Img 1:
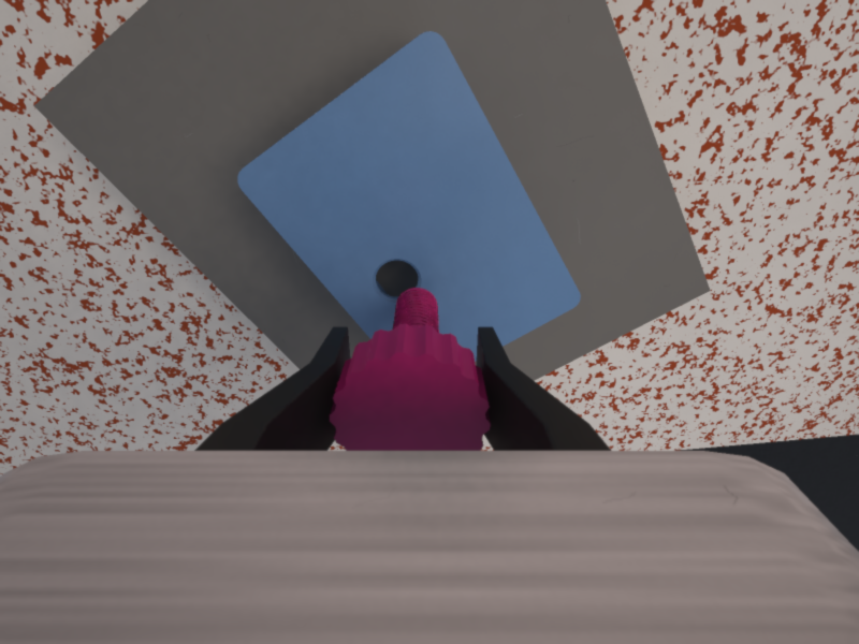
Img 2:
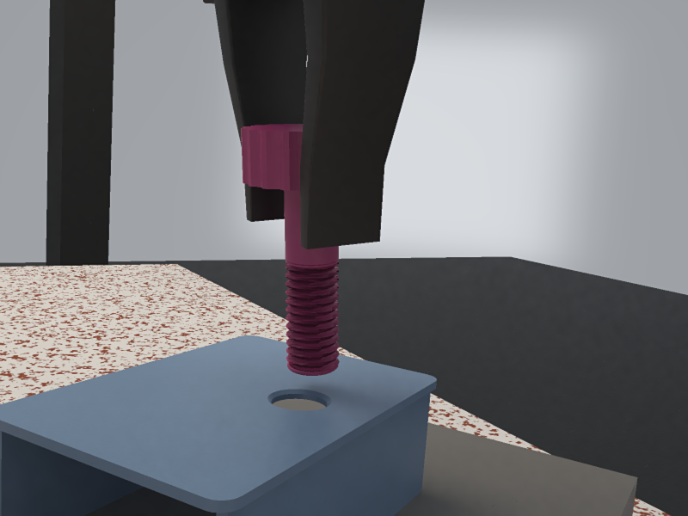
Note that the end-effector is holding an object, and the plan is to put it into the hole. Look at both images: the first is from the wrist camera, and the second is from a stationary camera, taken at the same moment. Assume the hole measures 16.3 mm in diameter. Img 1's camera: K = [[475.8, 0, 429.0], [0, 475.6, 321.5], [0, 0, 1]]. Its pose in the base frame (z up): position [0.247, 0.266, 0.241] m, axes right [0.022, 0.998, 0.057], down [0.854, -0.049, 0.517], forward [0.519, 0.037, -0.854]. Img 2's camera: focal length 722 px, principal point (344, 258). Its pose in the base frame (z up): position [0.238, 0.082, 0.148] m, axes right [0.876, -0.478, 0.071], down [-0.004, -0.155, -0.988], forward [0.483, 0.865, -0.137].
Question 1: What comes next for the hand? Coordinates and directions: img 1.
Tilt the object's tail end 3° to the right and 6° further from the camera, pivoting on its tip. Move the object 7.2 mm to the left and 7.1 mm nearer to the camera. Then push it straight in.
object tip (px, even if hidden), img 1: (417, 306)
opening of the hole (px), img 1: (397, 281)
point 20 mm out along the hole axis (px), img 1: (396, 307)
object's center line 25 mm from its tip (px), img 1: (415, 336)
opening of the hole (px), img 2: (299, 399)
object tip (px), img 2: (312, 366)
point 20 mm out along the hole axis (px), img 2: (304, 331)
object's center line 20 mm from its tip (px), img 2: (312, 302)
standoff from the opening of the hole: 7.2 mm
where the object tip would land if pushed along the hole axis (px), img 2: (311, 389)
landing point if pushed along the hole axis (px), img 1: (416, 297)
